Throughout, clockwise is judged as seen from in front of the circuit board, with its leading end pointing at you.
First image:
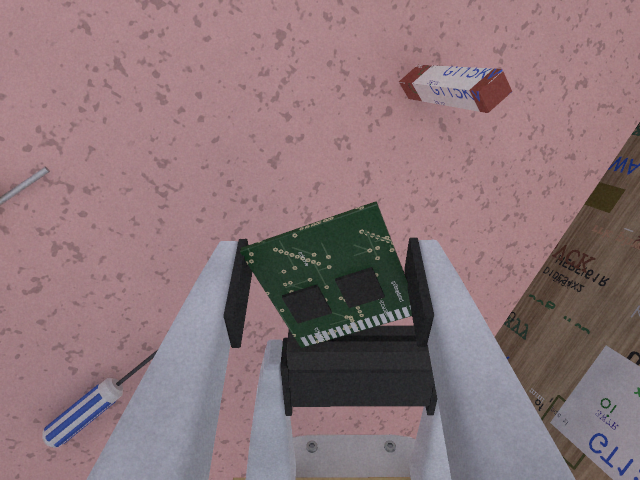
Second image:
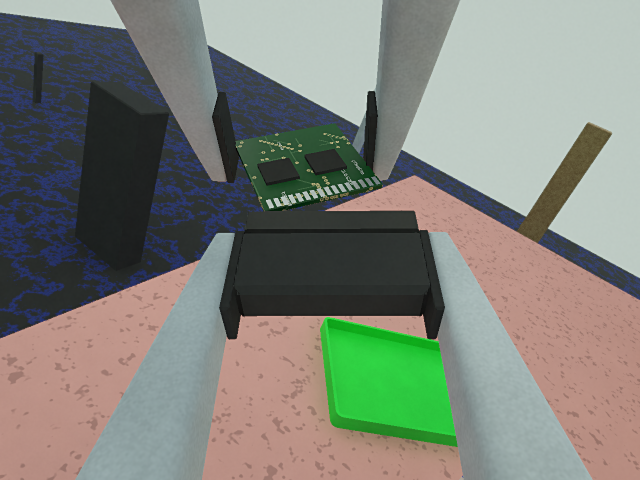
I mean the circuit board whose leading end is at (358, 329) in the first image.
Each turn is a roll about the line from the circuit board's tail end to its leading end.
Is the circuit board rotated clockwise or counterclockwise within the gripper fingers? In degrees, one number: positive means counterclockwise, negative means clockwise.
-1
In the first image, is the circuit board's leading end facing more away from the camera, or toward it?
Away
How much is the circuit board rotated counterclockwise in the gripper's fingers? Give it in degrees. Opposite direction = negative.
-1
